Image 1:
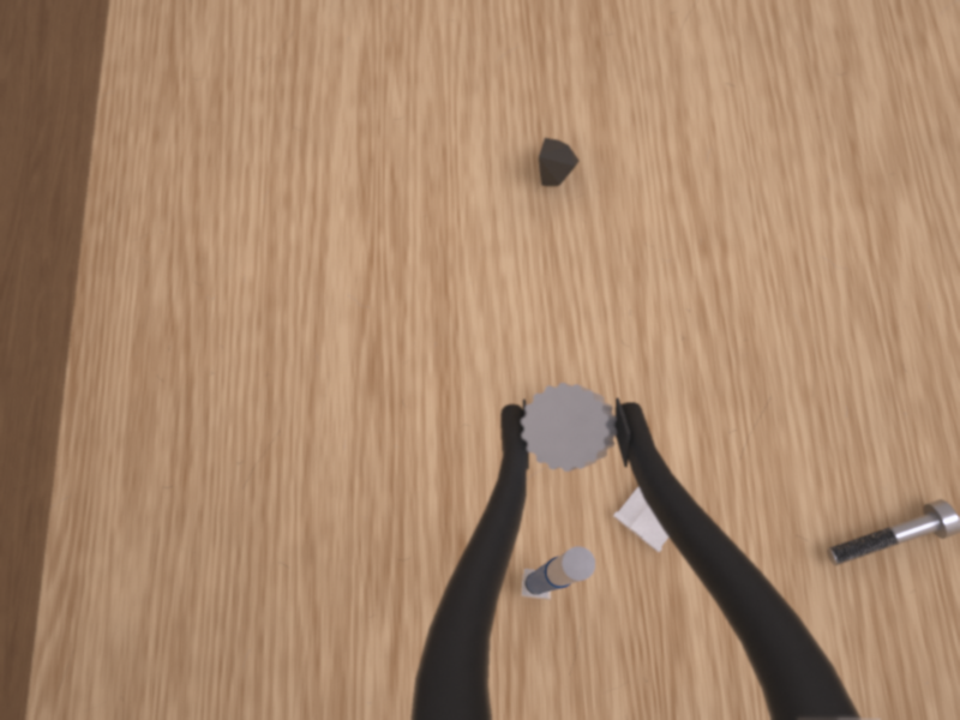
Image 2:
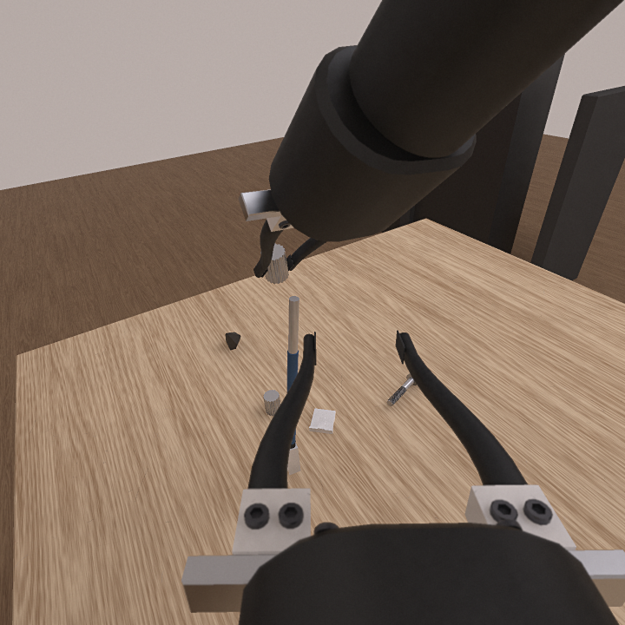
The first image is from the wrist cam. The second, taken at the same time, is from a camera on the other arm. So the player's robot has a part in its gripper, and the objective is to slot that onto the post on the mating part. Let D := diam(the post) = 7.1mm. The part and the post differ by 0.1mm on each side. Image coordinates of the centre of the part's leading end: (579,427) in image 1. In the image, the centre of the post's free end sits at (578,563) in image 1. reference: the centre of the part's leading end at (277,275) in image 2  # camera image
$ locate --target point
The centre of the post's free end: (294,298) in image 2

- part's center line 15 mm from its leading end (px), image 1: (570,427)
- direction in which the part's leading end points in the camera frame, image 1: [0.24, 0.08, 0.97]
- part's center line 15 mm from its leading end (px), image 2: (274,260)
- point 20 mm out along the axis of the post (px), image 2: (294,272)
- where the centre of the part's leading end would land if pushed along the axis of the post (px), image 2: (277,279)
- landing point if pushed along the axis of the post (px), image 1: (577,430)

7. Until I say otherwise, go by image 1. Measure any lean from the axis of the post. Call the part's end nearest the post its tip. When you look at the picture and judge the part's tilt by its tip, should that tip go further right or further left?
The tip should go further left.

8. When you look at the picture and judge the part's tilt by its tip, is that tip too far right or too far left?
The tip is too far right.

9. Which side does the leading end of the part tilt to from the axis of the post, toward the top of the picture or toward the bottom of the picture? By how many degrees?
12 degrees up

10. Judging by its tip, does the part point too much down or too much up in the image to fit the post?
up

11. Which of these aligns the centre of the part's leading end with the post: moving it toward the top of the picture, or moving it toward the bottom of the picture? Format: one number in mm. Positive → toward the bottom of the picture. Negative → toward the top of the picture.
29
